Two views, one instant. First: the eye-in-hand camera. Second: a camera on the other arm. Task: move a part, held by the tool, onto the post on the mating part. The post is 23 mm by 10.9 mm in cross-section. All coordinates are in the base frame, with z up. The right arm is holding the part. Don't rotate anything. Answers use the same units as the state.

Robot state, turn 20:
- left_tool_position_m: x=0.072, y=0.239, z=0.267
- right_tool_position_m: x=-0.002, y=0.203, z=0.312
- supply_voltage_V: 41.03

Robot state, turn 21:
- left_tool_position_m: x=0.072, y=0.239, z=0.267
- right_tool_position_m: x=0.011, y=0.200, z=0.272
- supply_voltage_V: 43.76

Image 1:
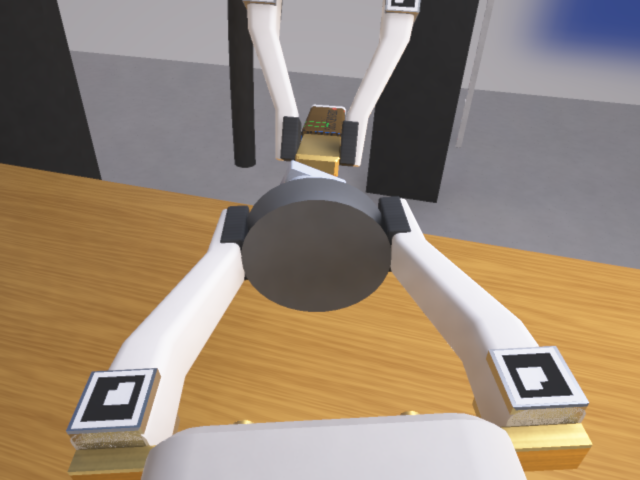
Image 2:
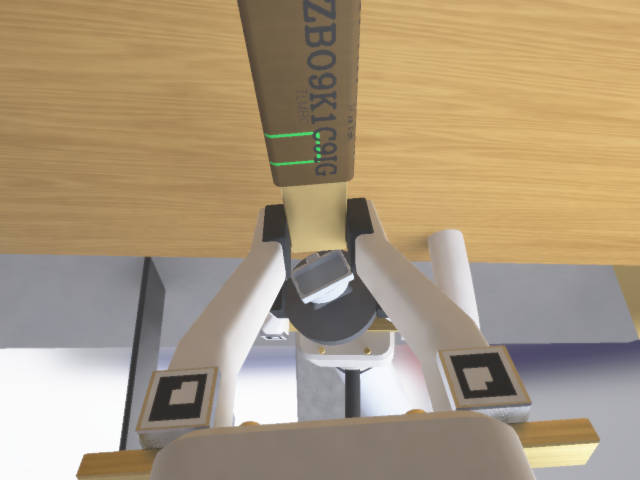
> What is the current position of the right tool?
x=0.011, y=0.200, z=0.272

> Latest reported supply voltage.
43.76 V

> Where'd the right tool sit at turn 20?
x=-0.002, y=0.203, z=0.312

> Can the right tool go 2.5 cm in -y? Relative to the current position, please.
x=0.000, y=-0.025, z=0.000
